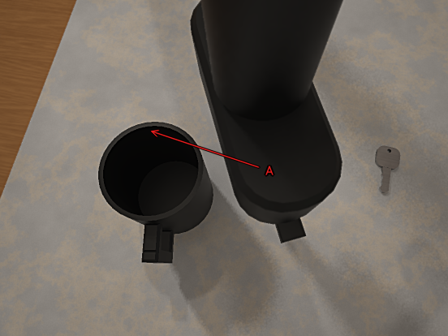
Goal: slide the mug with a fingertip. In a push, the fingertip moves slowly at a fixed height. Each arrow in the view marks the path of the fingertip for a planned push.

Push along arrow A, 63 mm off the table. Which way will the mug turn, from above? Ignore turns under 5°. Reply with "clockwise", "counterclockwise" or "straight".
counterclockwise
